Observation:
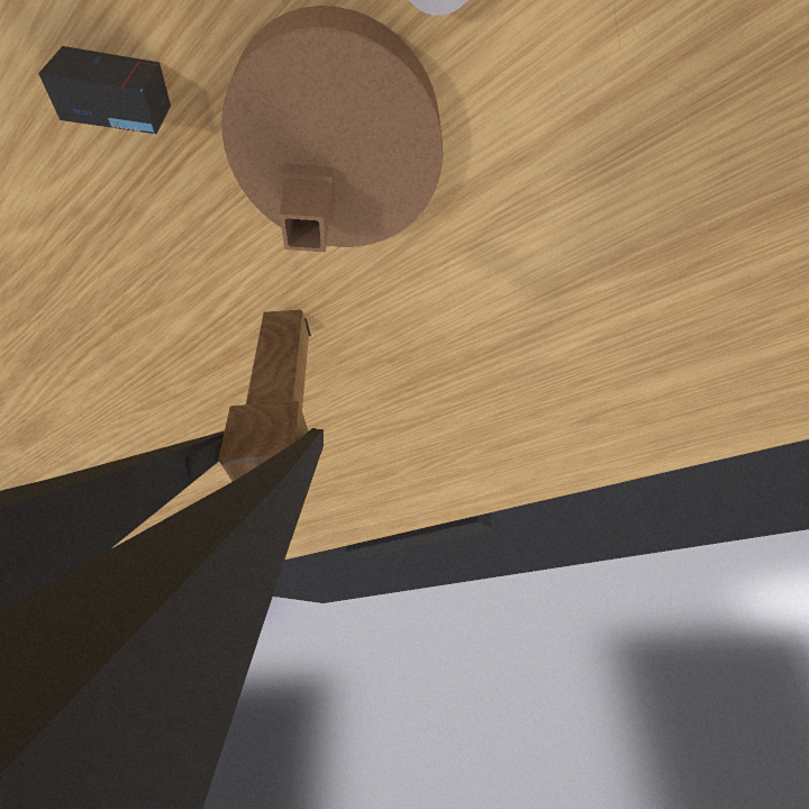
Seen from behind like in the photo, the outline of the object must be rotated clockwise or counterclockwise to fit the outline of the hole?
clockwise

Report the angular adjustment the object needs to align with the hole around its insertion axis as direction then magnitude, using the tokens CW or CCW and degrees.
CW 6

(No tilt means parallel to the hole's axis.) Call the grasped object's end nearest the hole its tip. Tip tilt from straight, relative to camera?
8° away from the camera.

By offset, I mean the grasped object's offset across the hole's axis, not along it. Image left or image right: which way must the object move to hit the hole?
Image right

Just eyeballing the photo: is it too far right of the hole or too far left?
It's too far left.

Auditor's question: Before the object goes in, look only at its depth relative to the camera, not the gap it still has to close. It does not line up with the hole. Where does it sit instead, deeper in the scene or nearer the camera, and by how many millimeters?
Nearer the camera, 5.2 mm

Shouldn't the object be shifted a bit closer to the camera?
No

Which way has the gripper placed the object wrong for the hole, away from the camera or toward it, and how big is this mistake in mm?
Toward the camera, 5.2 mm.
